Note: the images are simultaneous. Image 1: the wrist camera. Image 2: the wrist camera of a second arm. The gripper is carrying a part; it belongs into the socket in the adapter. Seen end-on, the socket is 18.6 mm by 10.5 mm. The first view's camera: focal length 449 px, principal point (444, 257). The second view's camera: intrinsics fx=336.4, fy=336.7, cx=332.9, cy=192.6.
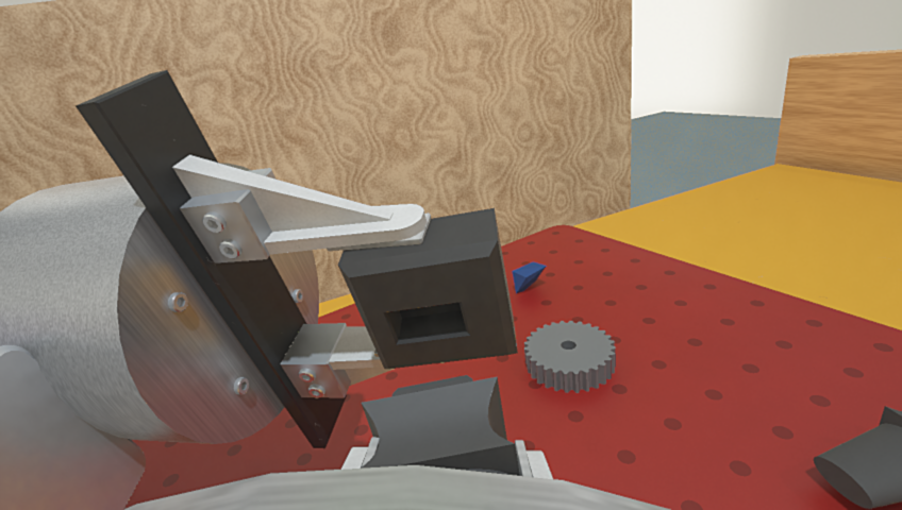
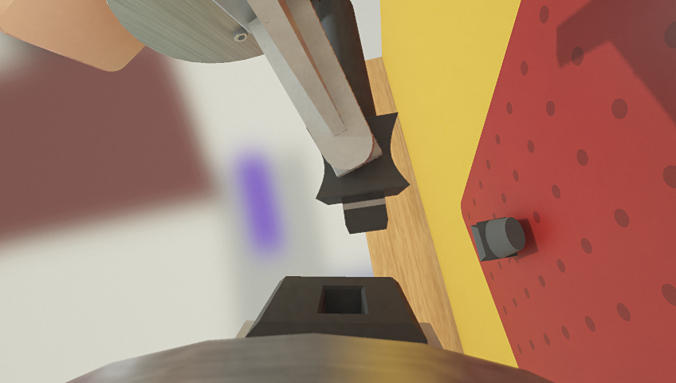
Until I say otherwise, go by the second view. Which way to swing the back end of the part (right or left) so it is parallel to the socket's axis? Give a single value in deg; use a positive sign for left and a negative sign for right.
-8
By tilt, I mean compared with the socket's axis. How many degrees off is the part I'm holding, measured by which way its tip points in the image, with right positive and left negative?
8°
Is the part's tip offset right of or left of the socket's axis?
Right
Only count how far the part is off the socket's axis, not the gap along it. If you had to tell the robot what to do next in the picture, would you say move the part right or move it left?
I'd say move it left.
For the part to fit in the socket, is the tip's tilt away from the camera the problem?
No
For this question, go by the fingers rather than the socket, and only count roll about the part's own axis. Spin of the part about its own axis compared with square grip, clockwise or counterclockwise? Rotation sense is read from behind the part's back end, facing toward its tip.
Counterclockwise
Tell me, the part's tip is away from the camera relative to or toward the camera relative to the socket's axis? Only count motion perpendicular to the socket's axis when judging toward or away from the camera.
Away
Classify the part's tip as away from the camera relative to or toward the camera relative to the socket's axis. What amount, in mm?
Away, 2 mm
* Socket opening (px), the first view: (427, 324)
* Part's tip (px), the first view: (435, 395)
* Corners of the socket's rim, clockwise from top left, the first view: (386, 314), (459, 304), (466, 333), (398, 342)
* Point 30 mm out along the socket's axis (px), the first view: (417, 429)
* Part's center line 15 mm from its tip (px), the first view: (440, 449)
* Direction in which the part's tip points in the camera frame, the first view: [-0.08, -0.45, 0.89]
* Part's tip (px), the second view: (367, 231)
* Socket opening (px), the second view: (343, 298)
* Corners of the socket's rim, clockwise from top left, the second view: (325, 286), (361, 286), (365, 312), (320, 312)
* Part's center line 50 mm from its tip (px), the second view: (340, 51)
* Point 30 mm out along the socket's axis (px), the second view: (343, 182)
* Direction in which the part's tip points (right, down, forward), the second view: [0.14, 0.99, -0.10]
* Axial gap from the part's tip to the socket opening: 17 mm
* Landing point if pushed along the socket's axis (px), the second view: (367, 296)
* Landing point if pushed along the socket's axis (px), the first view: (439, 340)
